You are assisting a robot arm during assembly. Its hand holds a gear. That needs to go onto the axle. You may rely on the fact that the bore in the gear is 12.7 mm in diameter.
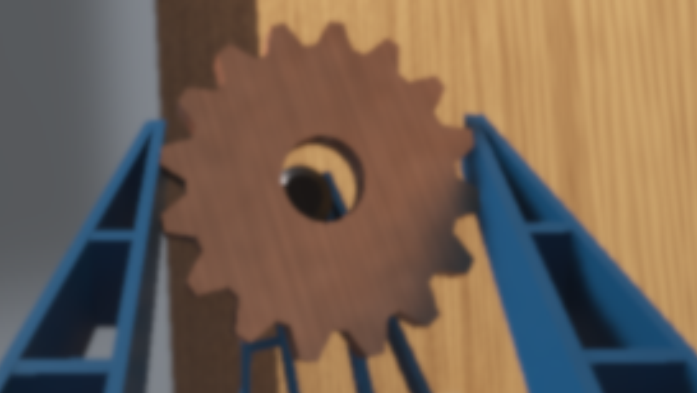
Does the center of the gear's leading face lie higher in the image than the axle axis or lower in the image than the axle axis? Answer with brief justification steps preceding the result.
Leading end at (315, 186), axle at (301, 196)
Gap along the axis ≈ 25.5 mm
Pushed straight on, it lands at (304, 207)
Its miss has a component of 11.6 px toward the bottom of the picture
Scale that way ≈ 5.77 px/mm
Offset = 11.6 / 5.77 = 2.0 mm
Answer: Lower
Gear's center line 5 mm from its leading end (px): (320, 181)
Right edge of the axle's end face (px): (322, 196)
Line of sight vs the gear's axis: 13°
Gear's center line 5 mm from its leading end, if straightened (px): (317, 181)
